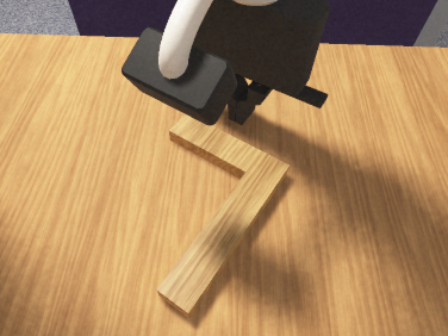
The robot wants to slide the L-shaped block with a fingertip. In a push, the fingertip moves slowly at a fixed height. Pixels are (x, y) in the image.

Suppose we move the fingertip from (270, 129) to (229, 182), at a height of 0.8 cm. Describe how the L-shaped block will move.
It slides along with almost no turn.
